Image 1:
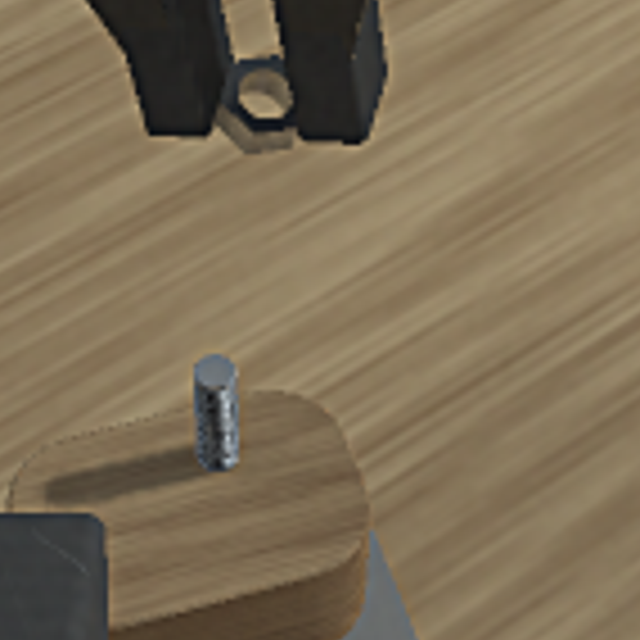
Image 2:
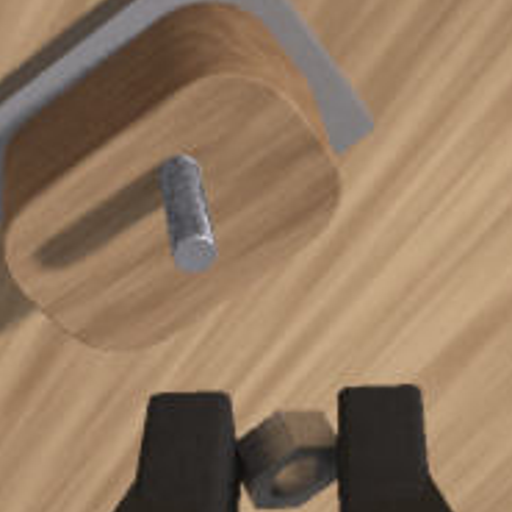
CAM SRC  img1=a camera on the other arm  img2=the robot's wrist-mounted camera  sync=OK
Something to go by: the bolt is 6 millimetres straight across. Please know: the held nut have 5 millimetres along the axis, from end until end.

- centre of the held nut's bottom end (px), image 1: x=257, y=116
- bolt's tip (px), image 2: x=195, y=255
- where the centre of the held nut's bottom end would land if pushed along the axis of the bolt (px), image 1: x=259, y=341

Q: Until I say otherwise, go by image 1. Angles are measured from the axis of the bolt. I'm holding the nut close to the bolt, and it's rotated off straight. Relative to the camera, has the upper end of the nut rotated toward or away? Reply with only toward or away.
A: toward

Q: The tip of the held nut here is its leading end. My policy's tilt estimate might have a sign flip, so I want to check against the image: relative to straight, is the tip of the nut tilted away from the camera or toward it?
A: The tip is tilted away from the camera.
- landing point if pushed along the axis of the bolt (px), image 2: x=225, y=209
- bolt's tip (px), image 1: x=214, y=370
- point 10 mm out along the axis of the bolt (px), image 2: x=204, y=302

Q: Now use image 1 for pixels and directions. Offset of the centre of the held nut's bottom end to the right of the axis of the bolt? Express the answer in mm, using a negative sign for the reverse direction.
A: 6.0

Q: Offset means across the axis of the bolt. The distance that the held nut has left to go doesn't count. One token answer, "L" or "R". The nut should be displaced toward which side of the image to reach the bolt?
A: L

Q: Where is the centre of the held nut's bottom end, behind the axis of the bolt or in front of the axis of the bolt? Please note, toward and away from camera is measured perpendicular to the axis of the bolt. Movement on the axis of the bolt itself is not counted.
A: behind
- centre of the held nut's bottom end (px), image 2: x=278, y=440

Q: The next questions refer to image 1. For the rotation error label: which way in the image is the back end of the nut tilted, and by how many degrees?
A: Right, 10°

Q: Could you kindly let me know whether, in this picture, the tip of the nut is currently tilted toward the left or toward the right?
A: The tip is tilted toward the left.
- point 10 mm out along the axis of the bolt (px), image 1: x=213, y=323
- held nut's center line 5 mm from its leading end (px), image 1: x=265, y=94
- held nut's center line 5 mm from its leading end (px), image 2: x=298, y=477

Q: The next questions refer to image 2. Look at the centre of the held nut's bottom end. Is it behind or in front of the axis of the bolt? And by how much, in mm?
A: in front, 5.9 mm

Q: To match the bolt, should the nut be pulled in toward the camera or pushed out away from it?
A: Pushed out
